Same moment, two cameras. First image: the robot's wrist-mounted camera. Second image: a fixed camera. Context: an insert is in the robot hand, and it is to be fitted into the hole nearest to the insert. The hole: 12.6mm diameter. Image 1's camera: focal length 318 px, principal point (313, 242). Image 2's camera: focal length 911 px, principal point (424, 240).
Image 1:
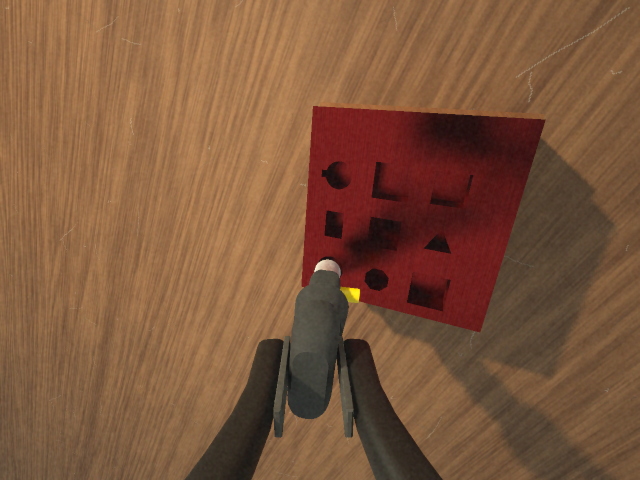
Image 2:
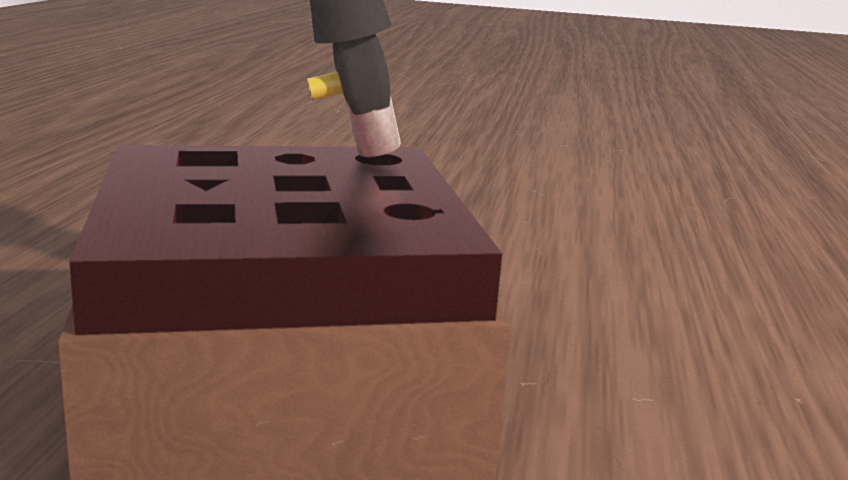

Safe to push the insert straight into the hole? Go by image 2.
No. Tilt the insert's rear end 15 deg right and 3 deg farther from the camera, pivoting on its tip. Then push it straight in.
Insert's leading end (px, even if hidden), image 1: (327, 270)
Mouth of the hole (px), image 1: (329, 269)
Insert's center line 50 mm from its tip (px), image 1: (316, 339)
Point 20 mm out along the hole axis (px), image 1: (314, 287)
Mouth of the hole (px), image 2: (378, 159)
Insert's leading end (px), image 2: (379, 149)
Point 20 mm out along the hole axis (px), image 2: (382, 83)
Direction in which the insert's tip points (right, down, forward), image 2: [0.19, 0.90, 0.39]
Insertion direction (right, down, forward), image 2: [-0.06, 0.94, 0.34]
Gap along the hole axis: 3 mm
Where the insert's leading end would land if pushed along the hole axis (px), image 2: (379, 159)
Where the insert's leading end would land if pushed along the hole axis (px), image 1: (329, 268)
